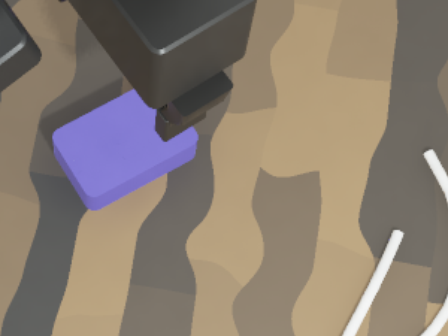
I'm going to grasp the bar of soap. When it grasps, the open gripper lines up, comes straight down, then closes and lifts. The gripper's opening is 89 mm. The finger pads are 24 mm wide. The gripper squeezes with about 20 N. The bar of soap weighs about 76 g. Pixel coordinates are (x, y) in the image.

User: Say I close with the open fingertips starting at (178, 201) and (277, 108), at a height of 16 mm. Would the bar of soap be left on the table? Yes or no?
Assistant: Yes
